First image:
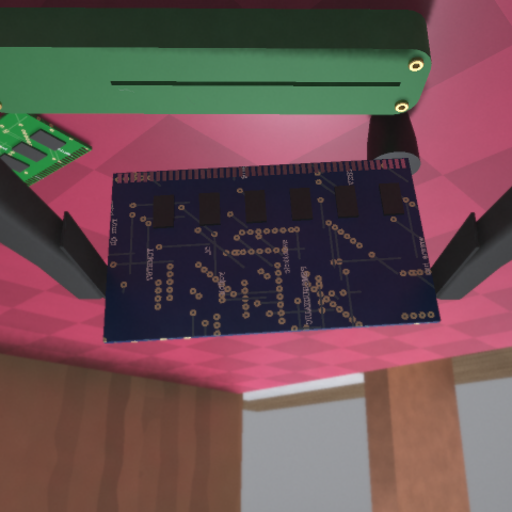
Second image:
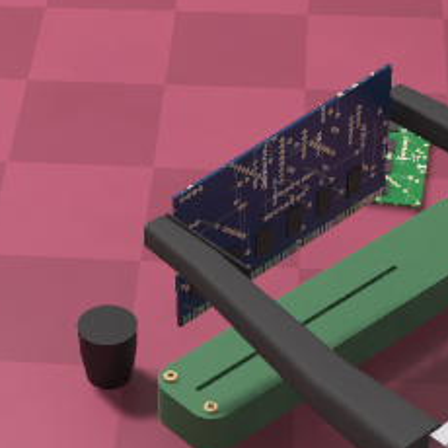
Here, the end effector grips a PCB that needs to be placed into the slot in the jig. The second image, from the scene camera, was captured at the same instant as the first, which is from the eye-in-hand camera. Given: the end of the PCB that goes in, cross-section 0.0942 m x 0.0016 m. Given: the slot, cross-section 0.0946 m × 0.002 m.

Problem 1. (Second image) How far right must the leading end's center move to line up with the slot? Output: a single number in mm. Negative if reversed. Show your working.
Leading end at [284, 257], slot at [299, 326]
Gap along the axis ≈ 27.4 mm
Pushed straight in, it lands at [281, 319]
Its miss has a component of 18.2 px left
Scale that way ≈ 2.97 px/mm
Offset = 18.2 / 2.97 = 6.1 mm
So: 6.1
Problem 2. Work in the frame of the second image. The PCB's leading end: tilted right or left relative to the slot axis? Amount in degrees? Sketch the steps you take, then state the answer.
Leading end at [284, 257]
50 mm back along its center line: [285, 142]
If it were straight, that would be at [288, 134]
The difference has a component of 2.6 px left
At about 3.2 px/mm, that's 2.6 / 3.2 = 0.8 mm
Its back end leans asin(0.8 / 50) = 1° that way, so its leading end points right
So: Right, 1°
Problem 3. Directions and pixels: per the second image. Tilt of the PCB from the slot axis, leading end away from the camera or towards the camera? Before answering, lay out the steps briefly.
If it were straight, the PCB would be seen about 51° from end-on
It's seen about 46° from end-on
Its back end leans 51 - 46 = 5° towards the camera, so its leading end points away from the camera
So: Away
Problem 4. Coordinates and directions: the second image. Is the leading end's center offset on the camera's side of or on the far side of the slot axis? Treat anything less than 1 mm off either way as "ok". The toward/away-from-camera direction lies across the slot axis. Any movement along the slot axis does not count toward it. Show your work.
The second image: leading end at [284, 257], slot at [299, 326]
The first image: leading end at [262, 166], slot at [255, 83]
Let g be the gap along the axis, d the offset away from the second image's camera, and s the offset to the right in the second image
s ≈ -6.1 mm
In the second image it looks 22.5 mm out along the axis: 0.75 g + 0.66 d = 22.5
In the first image it looks 2.3 mm across the axis (right is positive): -0.7 d - 0.72 s = 2.3
Solving: g = 27.4 mm, d = 3.0 mm
So: Far side
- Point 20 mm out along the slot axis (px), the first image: [255, 134]
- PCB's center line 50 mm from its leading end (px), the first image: [272, 312]
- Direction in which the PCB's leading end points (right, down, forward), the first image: [-0.07, -0.92, 0.40]
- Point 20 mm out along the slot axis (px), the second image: [301, 281]
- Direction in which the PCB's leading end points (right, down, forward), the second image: [0.07, 0.75, 0.65]
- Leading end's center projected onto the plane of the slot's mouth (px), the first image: [262, 97]
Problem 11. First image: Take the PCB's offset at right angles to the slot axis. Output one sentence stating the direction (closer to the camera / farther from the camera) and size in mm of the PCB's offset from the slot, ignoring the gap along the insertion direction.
The PCB is 6.4 mm farther from the camera.
